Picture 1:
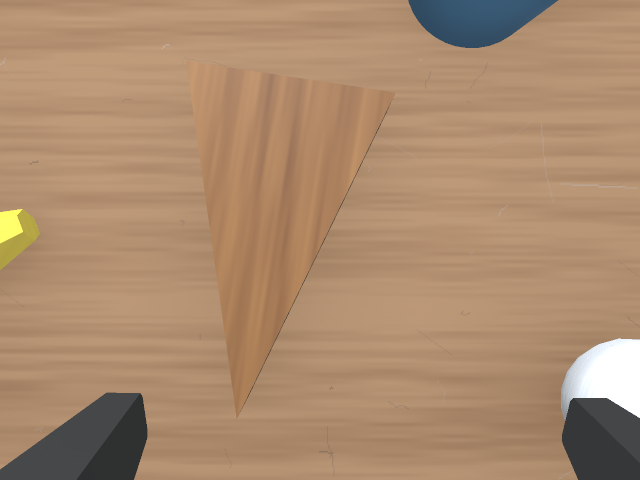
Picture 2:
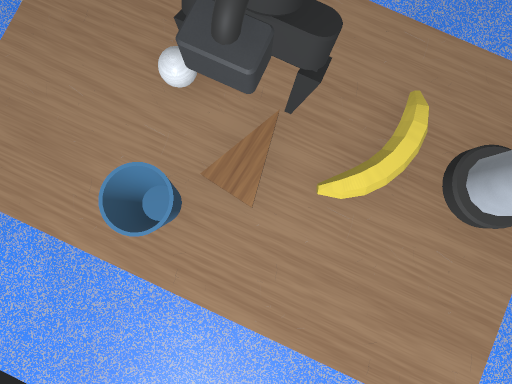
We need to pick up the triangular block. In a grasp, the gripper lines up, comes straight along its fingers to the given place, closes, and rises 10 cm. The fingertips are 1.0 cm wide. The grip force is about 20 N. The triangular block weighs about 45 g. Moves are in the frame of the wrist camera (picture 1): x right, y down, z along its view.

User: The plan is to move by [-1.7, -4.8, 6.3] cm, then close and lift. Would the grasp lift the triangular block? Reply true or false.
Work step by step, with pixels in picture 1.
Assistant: Open fingertips: [158, 193] and [413, 195]
Their height above the table: 1.6 cm
Way in: clear.
The fingers overlap it by 0.9 cm from their tips.
Width at the pads: 4.5 cm
Once gripped, the pads press on it about 15° from head-on.
Weight: about 45 g
Center of mass: [276, 193]
The pads can hold that.
Answer: true
